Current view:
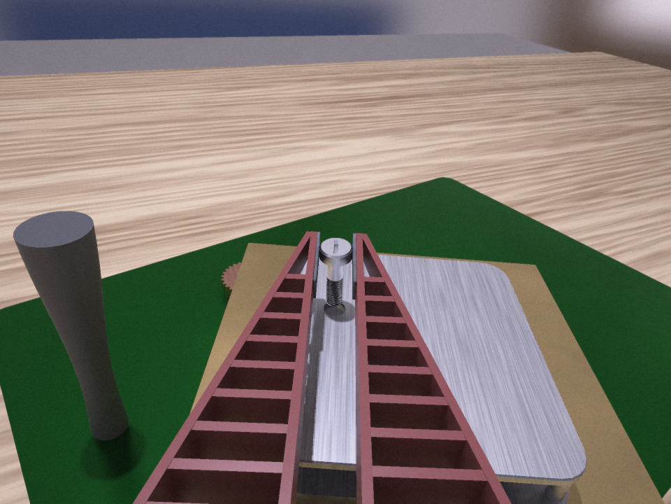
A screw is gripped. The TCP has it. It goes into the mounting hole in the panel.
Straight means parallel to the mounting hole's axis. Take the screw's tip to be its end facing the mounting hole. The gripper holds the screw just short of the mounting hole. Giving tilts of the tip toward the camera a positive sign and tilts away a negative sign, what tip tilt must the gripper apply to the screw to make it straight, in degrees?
+4.3°
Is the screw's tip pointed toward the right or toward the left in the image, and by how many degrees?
Toward the right, 2.1°
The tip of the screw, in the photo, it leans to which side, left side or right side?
right
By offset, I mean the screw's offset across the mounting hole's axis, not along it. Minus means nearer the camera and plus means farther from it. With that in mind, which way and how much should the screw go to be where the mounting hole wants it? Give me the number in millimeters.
-3.4 mm
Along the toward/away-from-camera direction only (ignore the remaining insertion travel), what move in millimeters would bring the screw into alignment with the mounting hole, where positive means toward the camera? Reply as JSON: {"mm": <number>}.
{"mm": 3.4}
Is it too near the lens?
No
